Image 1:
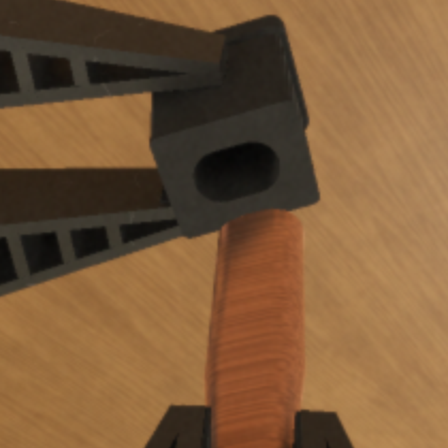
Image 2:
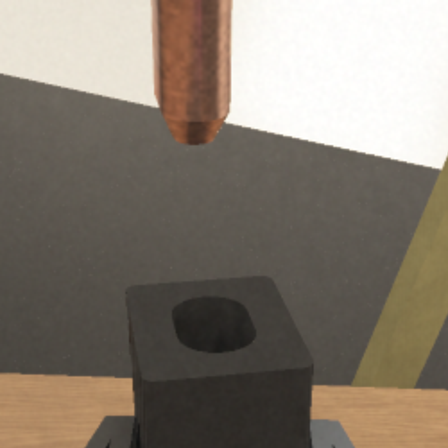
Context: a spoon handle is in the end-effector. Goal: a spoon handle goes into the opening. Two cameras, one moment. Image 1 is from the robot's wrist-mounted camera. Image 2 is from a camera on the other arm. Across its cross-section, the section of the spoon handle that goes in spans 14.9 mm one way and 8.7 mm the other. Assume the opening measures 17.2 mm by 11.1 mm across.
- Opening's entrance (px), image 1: [236, 172]
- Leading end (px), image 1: [261, 224]
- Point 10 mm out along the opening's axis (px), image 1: [239, 196]
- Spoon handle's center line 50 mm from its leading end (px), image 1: [253, 410]
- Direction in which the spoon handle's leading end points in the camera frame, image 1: [0.01, -0.63, 0.77]
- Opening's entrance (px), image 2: [213, 323]
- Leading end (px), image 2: [191, 131]
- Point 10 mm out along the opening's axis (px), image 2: [212, 256]
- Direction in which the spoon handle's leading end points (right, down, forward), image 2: [-0.02, 0.77, 0.63]
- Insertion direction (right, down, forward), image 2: [0.00, 0.83, 0.56]
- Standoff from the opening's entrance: 26 mm
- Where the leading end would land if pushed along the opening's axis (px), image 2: [196, 312]
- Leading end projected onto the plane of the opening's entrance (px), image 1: [252, 158]

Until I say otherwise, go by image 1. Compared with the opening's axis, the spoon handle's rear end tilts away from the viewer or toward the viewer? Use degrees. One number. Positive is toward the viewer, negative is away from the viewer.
-1

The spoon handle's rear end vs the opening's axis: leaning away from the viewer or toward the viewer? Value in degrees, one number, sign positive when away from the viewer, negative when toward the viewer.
1

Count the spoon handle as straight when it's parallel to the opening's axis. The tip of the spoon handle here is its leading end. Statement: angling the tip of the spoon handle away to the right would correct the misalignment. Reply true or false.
false

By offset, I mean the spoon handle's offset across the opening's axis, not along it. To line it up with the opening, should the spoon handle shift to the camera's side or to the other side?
the other side

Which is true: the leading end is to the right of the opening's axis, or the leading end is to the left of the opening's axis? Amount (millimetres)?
Right, 3 mm

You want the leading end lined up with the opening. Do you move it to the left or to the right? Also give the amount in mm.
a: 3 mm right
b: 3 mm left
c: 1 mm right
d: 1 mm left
b

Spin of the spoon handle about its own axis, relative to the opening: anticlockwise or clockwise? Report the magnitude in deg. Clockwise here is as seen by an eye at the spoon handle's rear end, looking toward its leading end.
Anticlockwise, 1 degree
